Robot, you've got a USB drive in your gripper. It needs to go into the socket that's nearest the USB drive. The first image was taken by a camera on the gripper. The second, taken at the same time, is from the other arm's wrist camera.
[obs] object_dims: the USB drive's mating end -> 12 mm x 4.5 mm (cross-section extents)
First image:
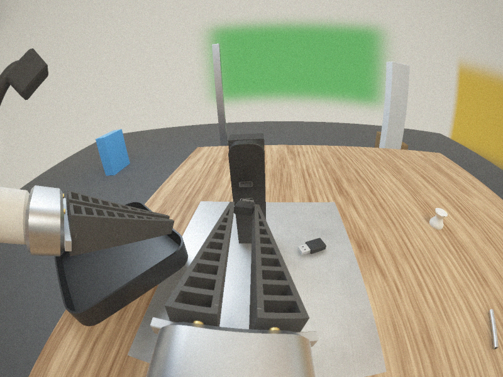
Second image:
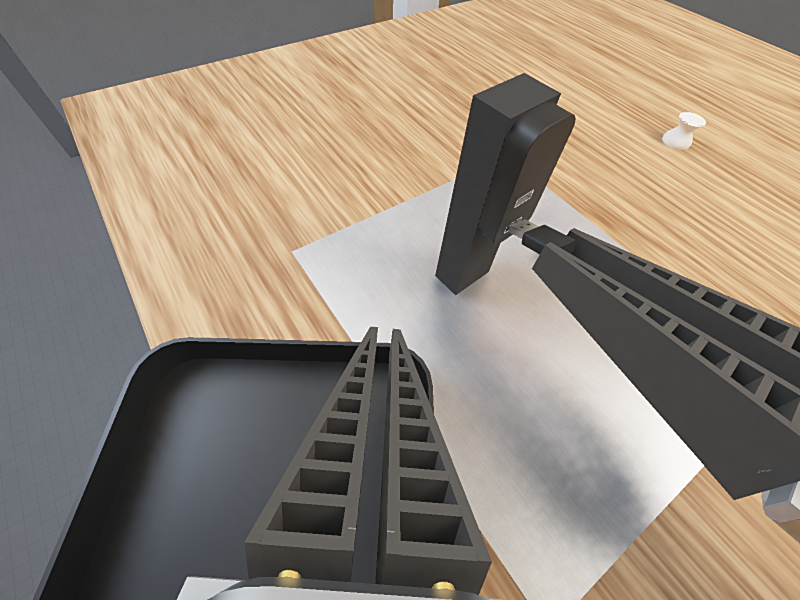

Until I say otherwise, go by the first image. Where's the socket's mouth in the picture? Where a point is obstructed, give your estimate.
(246, 200)

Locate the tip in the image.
(248, 201)

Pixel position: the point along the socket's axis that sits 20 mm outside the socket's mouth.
(246, 211)

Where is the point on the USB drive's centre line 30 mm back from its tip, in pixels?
(243, 210)

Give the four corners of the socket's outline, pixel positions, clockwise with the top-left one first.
(240, 199), (252, 198), (252, 202), (241, 202)

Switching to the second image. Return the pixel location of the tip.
(516, 225)

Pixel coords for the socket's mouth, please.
(513, 225)

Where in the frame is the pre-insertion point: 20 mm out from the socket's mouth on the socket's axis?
(540, 246)

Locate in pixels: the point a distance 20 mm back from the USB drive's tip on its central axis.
(544, 240)

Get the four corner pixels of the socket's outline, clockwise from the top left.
(507, 226), (521, 217), (518, 223), (504, 232)

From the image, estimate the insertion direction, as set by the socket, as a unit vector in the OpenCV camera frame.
[-0.63, -0.67, 0.40]

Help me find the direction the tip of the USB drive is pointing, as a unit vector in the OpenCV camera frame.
[-0.52, -0.53, 0.67]

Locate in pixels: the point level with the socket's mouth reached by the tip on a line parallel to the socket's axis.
(514, 223)

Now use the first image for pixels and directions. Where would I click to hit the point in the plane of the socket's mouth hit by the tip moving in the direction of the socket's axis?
(248, 200)

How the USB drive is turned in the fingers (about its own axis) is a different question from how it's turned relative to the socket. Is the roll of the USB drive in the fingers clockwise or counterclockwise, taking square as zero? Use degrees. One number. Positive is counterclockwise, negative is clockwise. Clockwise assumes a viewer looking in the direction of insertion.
2

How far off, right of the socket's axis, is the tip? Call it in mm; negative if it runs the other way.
1.6

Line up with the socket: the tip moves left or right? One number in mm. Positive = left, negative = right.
1.6

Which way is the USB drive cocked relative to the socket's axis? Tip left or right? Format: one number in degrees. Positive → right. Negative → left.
8

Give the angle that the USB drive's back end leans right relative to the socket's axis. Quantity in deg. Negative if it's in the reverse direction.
-8

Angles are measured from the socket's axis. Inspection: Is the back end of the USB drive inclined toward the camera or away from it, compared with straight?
The back end is inclined 16° toward the camera.

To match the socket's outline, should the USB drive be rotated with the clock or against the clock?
against

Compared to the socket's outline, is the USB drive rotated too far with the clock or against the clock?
with

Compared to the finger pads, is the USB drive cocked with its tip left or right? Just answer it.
Right
